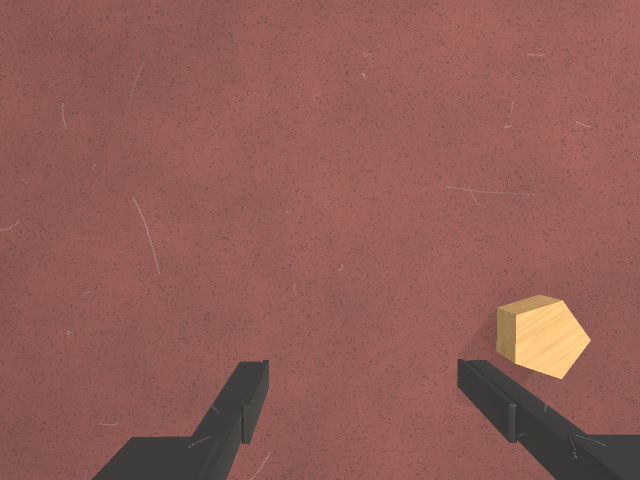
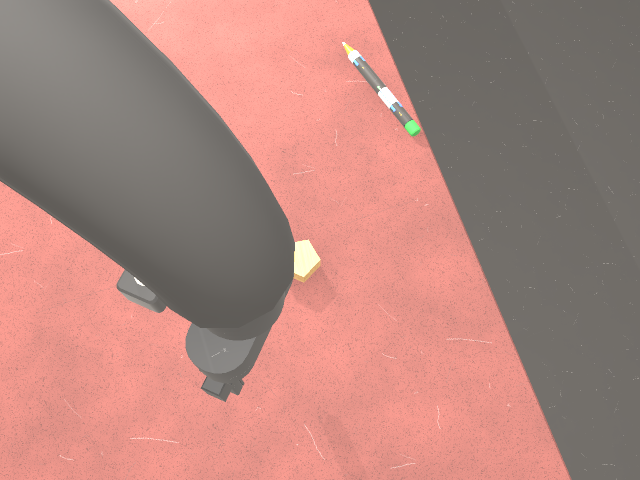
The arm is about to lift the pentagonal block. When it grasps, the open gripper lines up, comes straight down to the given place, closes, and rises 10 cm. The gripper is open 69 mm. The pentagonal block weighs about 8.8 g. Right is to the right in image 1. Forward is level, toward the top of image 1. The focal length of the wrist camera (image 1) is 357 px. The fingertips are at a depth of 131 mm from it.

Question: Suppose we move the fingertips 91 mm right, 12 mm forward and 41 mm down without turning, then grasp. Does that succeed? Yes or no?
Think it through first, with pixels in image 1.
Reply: Open fingertips: (469, 315) and (613, 315)
Their height above the table: 8 mm
Way in: clear.
The fingers overlap it by 10 mm from their tips.
Width at the pads: 30 mm
Once gripped, the pads press on it about 20° from head-on.
Weight: about 8.8 g
Center of mass: (537, 334), 9 mm horizontally from the middle of where it's gripped
The pads can hold that.
Answer: Yes
